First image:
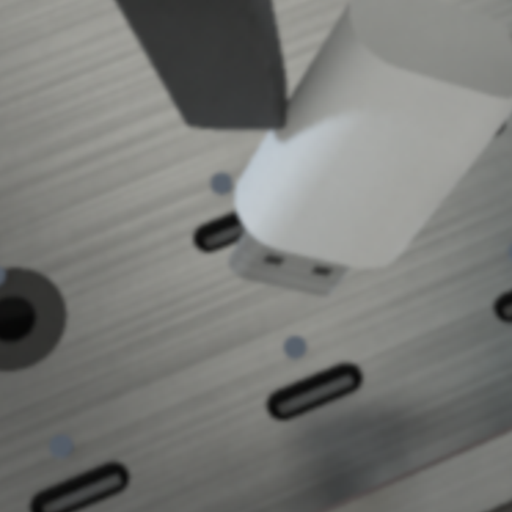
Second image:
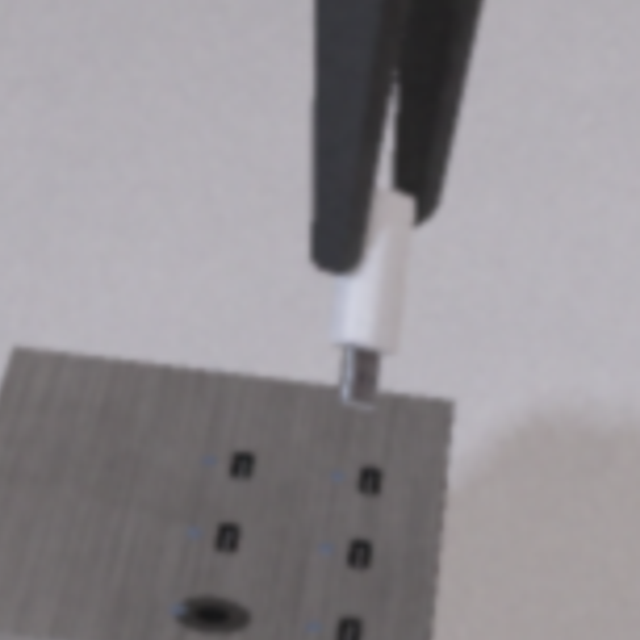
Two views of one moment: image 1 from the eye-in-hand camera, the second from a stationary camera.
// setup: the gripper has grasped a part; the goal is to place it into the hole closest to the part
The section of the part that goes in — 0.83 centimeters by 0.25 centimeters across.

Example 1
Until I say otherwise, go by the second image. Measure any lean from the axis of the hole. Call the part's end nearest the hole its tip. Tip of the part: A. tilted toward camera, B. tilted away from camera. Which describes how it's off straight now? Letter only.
A

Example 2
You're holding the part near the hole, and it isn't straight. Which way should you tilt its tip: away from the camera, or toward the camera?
away

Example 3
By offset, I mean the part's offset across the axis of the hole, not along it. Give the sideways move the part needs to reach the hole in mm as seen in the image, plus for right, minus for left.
+3 mm
